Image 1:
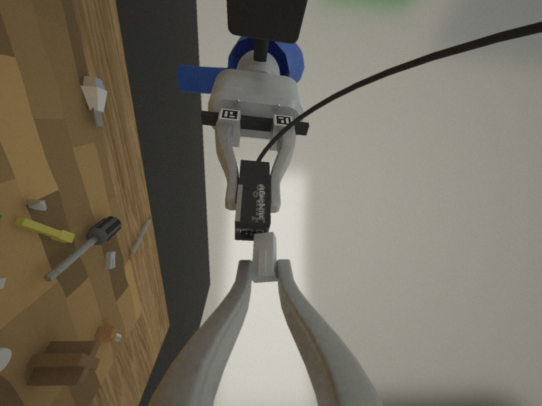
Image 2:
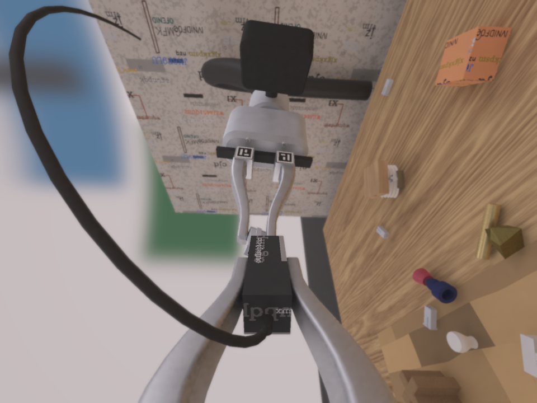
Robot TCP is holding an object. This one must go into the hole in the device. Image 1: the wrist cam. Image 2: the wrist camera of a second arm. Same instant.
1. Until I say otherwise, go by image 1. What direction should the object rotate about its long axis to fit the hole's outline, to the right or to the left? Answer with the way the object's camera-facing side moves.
Right
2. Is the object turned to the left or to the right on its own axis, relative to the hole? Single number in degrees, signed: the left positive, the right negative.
21
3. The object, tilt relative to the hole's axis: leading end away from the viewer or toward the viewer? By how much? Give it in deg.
0 degrees
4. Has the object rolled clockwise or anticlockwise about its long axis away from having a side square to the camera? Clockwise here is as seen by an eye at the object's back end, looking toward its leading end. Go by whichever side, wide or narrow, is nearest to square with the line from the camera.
Anticlockwise
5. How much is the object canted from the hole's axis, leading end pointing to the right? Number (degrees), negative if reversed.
1
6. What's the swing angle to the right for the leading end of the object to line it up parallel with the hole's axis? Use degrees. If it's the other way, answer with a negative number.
-1
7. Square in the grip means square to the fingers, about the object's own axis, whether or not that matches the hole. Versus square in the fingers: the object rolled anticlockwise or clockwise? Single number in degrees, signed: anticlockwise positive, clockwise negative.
15
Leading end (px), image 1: (265, 236)
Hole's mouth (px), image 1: (251, 234)
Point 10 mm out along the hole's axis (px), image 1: (251, 250)
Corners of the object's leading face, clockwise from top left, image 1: (253, 233), (273, 231), (276, 238), (257, 240)
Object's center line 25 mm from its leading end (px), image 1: (264, 277)
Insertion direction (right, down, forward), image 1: [-0.02, -0.79, 0.62]
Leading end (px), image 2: (254, 252)
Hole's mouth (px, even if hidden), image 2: (267, 252)
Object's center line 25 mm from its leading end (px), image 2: (257, 234)
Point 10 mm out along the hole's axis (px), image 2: (267, 244)
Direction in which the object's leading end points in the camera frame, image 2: [-0.02, 0.32, -0.95]
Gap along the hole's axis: 0.0003 m
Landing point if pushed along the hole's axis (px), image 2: (254, 252)
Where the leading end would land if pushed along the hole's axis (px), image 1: (265, 235)
